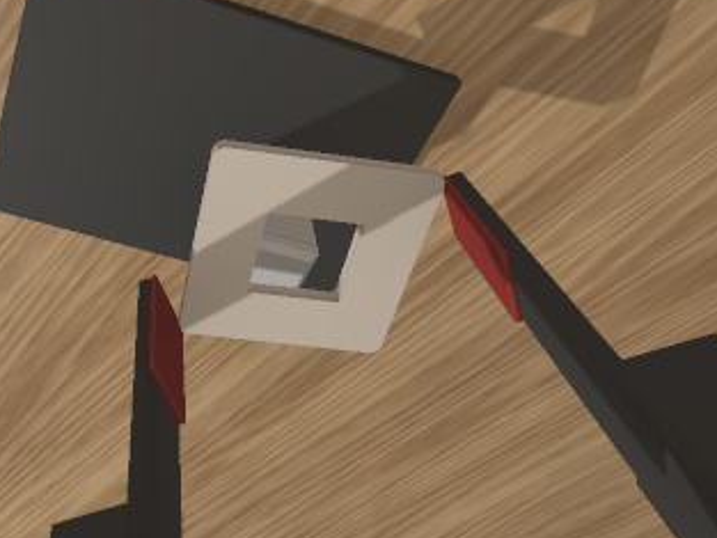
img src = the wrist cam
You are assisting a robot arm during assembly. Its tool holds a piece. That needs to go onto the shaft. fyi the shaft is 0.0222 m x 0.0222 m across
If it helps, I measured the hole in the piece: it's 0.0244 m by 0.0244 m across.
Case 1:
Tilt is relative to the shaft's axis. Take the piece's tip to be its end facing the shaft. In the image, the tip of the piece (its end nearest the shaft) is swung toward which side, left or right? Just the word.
left

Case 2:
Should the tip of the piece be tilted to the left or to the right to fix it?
The tip should be tilted to the right.

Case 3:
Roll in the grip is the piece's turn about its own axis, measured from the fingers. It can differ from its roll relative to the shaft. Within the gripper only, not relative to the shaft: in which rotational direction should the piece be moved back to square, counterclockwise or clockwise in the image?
Counterclockwise

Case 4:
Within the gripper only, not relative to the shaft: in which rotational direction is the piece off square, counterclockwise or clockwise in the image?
Clockwise

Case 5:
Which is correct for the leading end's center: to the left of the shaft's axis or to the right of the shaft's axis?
Right

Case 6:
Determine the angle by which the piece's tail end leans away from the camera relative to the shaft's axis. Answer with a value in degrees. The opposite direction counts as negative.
-4

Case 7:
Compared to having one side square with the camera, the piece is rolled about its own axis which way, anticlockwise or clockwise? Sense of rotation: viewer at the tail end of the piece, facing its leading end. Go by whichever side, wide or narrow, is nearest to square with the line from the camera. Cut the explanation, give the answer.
Clockwise

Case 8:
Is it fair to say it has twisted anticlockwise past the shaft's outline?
Yes

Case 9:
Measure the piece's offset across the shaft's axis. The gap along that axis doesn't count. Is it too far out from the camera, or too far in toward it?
Too far in toward the camera, 16.3 mm.
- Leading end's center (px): (301, 249)
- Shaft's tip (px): (267, 277)
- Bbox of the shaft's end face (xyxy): [225, 245, 310, 307]
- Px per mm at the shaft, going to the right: 3.6
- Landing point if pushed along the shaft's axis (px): (297, 227)
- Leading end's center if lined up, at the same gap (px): (270, 300)
